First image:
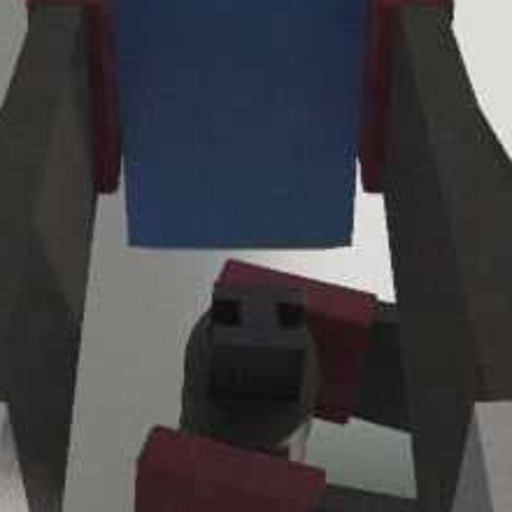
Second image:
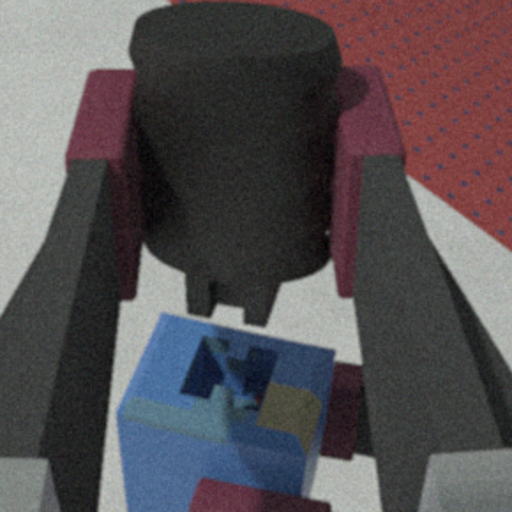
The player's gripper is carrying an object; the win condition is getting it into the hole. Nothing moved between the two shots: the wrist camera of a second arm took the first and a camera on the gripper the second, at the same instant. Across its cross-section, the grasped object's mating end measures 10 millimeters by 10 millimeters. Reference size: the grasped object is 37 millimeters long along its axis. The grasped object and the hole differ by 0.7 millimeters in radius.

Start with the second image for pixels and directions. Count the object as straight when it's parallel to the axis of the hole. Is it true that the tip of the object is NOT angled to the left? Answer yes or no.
yes

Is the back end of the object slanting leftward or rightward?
It slants leftward.

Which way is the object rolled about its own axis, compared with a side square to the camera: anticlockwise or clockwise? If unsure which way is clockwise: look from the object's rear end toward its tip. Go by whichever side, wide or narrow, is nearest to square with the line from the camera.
Clockwise

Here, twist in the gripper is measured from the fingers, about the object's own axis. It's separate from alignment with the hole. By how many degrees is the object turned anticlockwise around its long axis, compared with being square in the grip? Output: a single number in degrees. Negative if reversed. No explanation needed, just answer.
-15.5

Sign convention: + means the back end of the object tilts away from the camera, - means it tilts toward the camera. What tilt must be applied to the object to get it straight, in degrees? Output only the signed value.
-5.5

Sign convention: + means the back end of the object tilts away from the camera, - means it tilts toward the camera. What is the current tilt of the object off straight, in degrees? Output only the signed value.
+5.5

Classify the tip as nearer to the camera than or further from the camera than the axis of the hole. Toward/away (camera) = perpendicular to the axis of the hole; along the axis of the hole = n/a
Nearer

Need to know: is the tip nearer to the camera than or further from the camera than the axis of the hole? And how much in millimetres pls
2.2 mm nearer
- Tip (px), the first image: (259, 314)
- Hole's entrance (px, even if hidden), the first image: (240, 178)
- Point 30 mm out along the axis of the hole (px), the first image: (240, 387)
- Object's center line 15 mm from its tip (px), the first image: (247, 402)
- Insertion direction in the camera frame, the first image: [0.00, -0.91, -0.42]
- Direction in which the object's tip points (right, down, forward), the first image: [0.08, -0.88, -0.48]
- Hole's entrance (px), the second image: (230, 372)
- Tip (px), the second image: (236, 297)
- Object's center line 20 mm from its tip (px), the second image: (235, 162)
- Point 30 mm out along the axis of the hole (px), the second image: (236, 211)
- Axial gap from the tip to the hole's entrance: 17.5 mm
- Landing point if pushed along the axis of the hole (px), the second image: (233, 384)
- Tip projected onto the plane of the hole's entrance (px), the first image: (260, 183)

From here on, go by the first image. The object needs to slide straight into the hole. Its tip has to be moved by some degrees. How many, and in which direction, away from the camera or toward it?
3.6 degrees, away from the camera.

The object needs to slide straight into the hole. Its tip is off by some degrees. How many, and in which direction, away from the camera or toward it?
3.6 degrees, toward the camera.

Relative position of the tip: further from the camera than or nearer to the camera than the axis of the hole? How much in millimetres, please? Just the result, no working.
1.0 mm nearer
